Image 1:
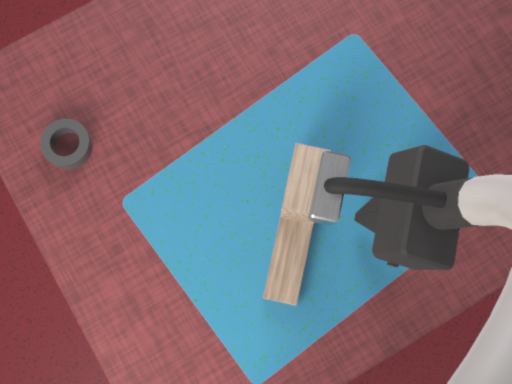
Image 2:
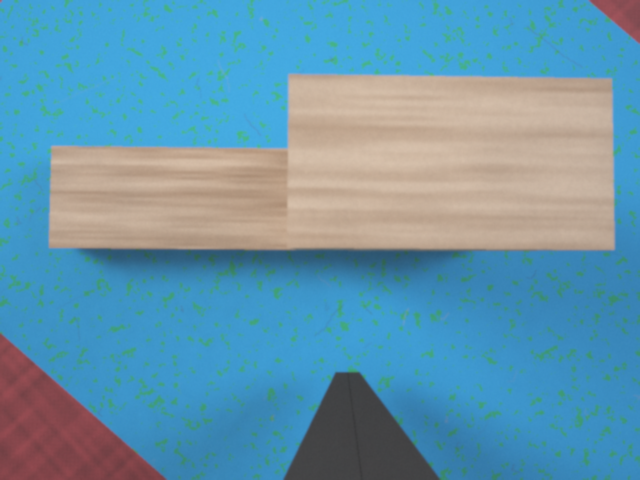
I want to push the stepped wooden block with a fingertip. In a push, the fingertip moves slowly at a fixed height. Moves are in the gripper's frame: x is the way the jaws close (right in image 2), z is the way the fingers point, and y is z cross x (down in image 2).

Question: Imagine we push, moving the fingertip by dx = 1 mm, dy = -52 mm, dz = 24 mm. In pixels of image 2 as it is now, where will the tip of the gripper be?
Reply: (350, 213)

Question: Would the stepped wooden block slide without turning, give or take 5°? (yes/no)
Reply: yes
